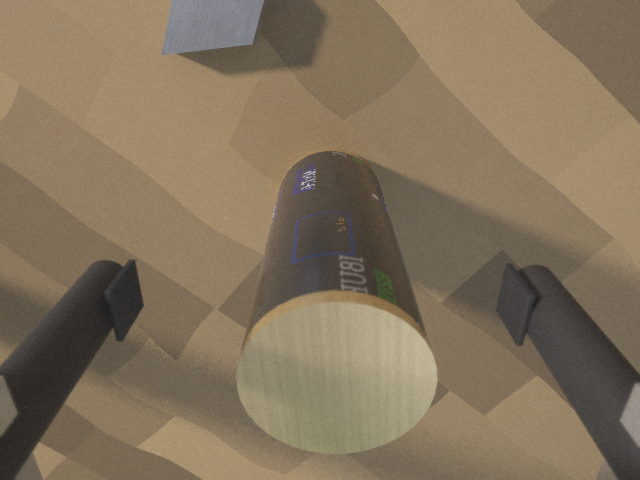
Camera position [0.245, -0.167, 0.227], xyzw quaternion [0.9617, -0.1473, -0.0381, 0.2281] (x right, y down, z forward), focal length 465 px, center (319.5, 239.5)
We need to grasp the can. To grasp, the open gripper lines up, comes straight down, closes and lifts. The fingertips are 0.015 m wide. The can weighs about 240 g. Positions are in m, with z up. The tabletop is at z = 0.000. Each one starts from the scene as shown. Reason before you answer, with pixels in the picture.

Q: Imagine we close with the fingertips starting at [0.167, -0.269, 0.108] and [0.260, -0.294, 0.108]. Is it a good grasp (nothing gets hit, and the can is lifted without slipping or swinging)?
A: Open fingertips: [195, 398] and [475, 389]
Their height above the table: 0.108 m
Way in: clear.
The fingers overlap it by 0.026 m from their tips.
They meet a corner or a slope.
That's too steep for friction to hold.
Answer: No

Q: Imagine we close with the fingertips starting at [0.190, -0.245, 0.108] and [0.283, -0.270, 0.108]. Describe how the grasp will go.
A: Open fingertips: [230, 328] and [535, 318]
Their height above the table: 0.108 m
Way in: clear.
The fingers overlap it by 0.026 m from their tips.
Width at the pads: 0.054 m
Once gripped, the pads press on it about 5° from head-on.
Weight: about 240 g
Center of mass: [332, 261], 0.000 m horizontally from the middle of where it's gripped
The pads can hold that.
Answer: It's held firmly, and lifts cleanly.

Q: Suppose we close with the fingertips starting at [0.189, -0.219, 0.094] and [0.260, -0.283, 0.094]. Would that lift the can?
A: Open fingertips: [203, 239] and [459, 339]
Their height above the table: 0.094 m
Way in: clear.
The fingers overlap it by 0.040 m from their tips.
Width at the pads: 0.052 m
Once gripped, the pads press on it head-on.
Weight: about 240 g
Center of mass: [332, 261], 0.003 m horizontally from the middle of where it's gripped
The pads can hold that.
Answer: Yes
